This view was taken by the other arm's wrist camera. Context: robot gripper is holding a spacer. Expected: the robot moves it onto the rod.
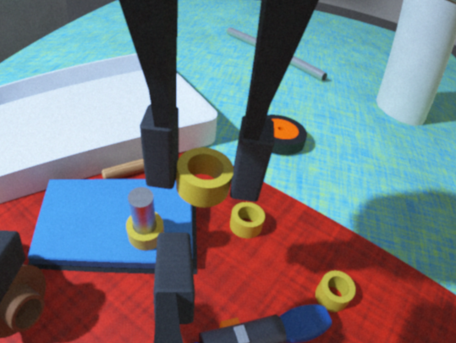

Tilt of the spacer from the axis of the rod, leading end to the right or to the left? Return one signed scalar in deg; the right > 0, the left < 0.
-2.9

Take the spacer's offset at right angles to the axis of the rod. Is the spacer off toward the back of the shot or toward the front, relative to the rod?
Toward the front

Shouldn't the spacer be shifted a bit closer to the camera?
No

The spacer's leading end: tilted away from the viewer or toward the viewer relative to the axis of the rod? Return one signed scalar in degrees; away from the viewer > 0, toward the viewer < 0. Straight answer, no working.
-1.6
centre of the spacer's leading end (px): (202, 186)
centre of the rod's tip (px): (140, 196)
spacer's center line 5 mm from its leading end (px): (204, 176)
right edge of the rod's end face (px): (153, 196)
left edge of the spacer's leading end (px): (175, 186)
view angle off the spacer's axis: 41.9°
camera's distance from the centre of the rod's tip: 14.4 cm
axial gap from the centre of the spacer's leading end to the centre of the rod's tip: 25.6 mm
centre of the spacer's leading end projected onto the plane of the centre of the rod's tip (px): (198, 228)
